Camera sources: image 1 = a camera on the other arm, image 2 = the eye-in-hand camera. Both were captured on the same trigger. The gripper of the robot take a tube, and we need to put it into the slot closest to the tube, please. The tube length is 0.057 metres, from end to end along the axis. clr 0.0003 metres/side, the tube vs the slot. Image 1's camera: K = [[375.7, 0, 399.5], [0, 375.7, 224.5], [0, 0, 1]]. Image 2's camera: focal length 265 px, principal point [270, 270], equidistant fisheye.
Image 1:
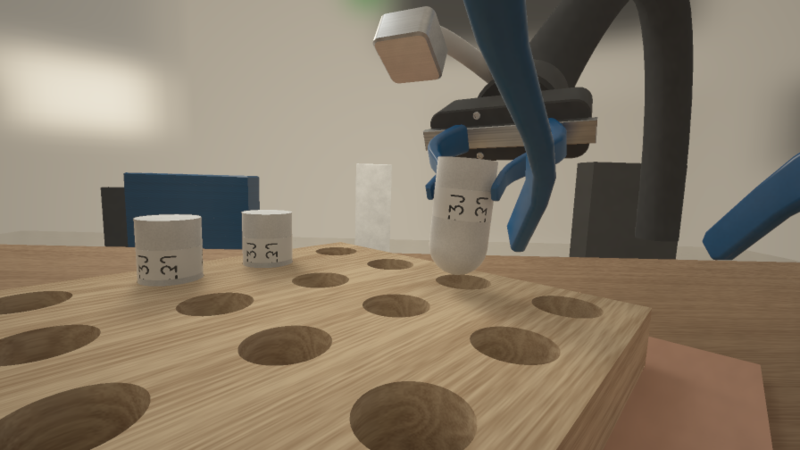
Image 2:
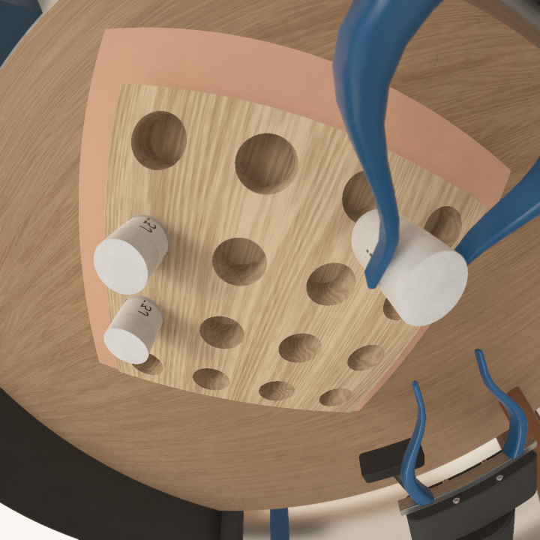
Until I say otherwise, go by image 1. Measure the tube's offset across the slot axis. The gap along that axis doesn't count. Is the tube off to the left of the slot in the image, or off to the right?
It's off to the left.

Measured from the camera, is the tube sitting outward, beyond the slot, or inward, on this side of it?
Inward

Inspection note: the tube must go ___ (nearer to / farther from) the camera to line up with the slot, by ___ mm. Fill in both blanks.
Farther from, 13.4 mm

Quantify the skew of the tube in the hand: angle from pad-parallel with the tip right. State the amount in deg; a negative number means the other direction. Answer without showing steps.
-5.3

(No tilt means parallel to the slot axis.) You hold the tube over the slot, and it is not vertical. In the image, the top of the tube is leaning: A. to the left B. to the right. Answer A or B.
B

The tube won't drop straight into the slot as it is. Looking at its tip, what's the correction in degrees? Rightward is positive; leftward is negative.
+3.6°
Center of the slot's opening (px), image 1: [463, 281]
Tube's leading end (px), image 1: [454, 273]
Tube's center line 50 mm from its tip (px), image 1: [466, 173]
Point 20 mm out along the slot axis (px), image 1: [465, 244]
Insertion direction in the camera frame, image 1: [-0.03, 0.99, 0.13]
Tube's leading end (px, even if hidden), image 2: [370, 229]
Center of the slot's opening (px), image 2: [369, 198]
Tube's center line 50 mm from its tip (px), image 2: [425, 280]
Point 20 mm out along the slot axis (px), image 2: [385, 210]
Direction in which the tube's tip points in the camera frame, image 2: [-0.07, -0.47, 0.88]
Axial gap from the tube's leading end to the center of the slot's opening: 7.5 mm
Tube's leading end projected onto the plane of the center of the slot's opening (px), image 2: [365, 224]
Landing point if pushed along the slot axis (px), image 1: [454, 287]
